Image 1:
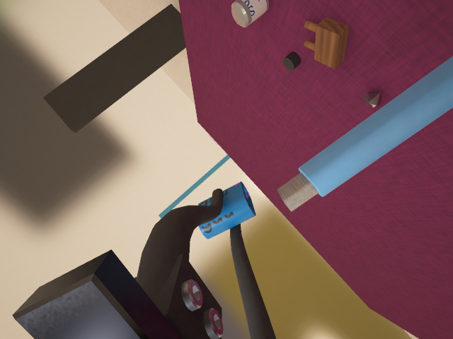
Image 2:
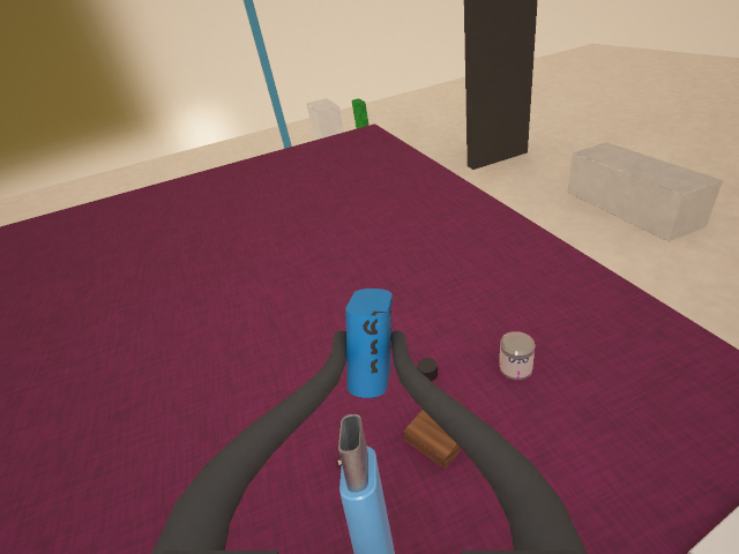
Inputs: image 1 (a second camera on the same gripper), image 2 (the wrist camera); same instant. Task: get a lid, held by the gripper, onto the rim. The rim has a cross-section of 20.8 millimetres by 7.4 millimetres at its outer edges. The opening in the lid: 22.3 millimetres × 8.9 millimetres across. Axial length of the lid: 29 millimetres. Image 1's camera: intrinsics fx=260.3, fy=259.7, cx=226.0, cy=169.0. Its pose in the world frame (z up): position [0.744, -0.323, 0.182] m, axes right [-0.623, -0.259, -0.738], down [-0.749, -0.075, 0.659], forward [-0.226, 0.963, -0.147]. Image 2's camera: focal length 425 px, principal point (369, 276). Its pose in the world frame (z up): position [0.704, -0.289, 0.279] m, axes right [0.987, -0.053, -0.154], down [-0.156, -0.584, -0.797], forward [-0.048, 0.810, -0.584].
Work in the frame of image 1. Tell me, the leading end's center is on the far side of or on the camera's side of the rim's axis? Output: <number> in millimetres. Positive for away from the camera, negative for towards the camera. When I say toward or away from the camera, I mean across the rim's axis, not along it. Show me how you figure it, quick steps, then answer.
Image 1: leading end at (248, 197), rim at (283, 200)
Image 2: leading end at (369, 377), rim at (350, 432)
Let g be the gap along the axis, d the offset away from image 1's camera, and s the offset downward in image 1
s ≈ -12.1 mm
In image 1 it looks 14.9 mm out along the axis: 1.0 g - 0.06 d = 14.9
In image 2 it looks 16.3 mm out along the axis: 0.8 g + 0.58 d - 0.14 s = 16.3
Solving: g = 15.2 mm, d = 4.3 mm
Final answer: 4.3
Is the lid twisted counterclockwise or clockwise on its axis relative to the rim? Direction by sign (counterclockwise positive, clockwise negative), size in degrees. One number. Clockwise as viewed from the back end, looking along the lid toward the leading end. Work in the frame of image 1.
-8
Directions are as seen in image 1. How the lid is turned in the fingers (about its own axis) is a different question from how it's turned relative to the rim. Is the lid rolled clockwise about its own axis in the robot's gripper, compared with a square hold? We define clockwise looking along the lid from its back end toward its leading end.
yes
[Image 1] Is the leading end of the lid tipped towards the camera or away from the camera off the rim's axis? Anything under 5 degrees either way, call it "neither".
neither
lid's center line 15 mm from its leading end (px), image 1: (224, 209)
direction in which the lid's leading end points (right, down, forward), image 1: [0.87, -0.47, -0.14]
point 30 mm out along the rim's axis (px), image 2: (333, 355)
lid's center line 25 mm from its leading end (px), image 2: (369, 311)
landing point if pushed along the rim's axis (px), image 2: (376, 413)
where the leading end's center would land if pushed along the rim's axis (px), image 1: (270, 181)
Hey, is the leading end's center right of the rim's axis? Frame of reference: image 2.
yes
